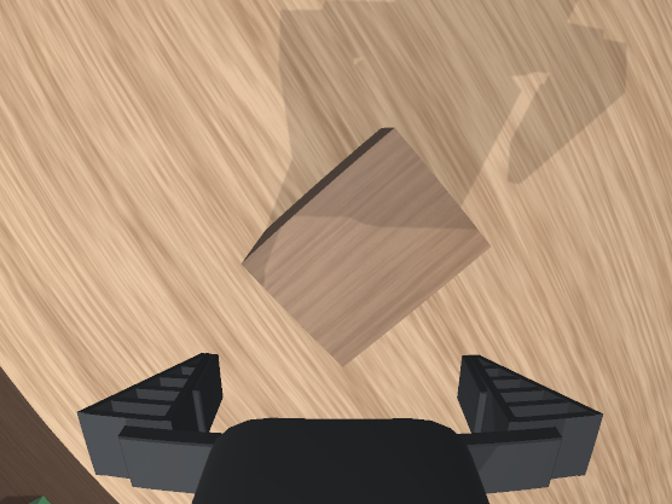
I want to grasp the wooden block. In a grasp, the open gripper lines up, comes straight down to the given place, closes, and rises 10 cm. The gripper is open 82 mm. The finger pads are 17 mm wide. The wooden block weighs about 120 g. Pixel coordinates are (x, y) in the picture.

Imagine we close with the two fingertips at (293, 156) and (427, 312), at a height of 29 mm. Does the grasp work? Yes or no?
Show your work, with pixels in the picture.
Way in: clear.
The fingers overlap it by 27 mm from their tips.
Width at the pads: 51 mm
Once gripped, the pads press on it head-on.
Weight: about 120 g
Center of mass: (363, 236), 1 mm horizontally from the middle of where it's gripped
The pads can hold that.
Answer: Yes
